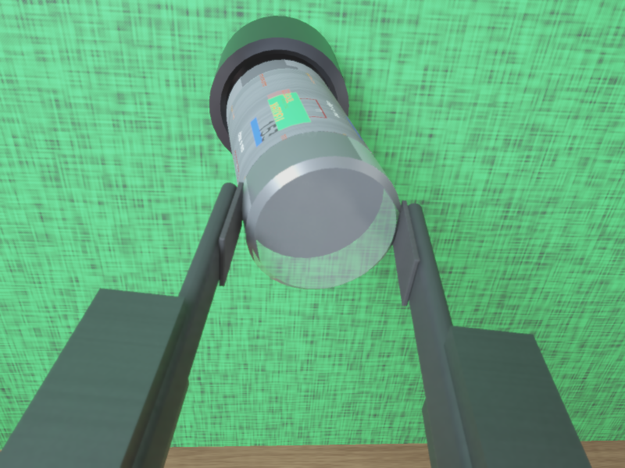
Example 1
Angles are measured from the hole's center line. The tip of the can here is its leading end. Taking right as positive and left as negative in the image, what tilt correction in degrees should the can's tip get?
8°
